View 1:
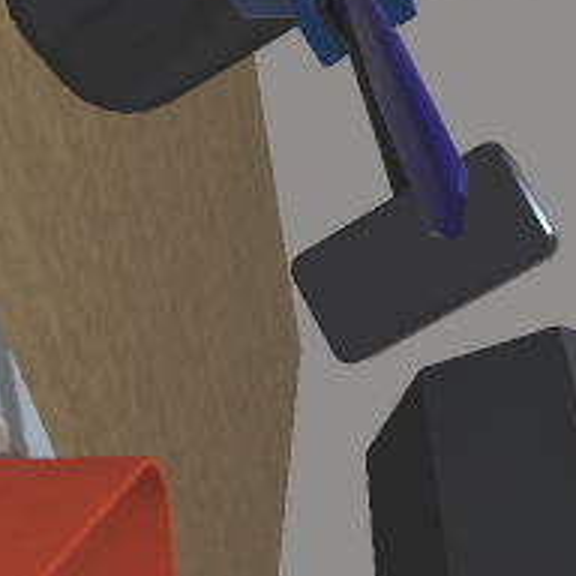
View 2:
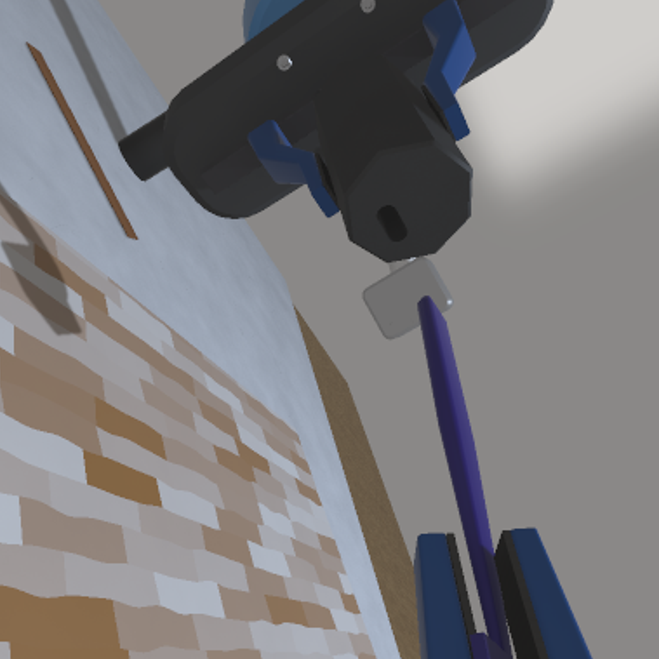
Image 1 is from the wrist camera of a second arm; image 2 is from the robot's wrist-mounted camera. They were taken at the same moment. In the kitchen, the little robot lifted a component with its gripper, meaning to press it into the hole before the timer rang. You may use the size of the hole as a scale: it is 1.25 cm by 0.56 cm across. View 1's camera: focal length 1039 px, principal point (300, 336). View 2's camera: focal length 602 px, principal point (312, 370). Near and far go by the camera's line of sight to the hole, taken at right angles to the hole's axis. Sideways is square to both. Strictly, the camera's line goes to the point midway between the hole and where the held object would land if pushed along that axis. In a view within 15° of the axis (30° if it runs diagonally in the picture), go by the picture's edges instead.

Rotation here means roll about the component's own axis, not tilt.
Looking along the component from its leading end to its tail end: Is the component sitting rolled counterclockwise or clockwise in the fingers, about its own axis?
Clockwise
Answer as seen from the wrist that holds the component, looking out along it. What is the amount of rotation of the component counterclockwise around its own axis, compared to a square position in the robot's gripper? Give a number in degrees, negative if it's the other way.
32
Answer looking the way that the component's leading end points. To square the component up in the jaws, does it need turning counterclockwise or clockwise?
Clockwise
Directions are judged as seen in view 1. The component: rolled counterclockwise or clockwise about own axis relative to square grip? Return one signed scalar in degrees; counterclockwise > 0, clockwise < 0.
-32
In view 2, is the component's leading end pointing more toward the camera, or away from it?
Away
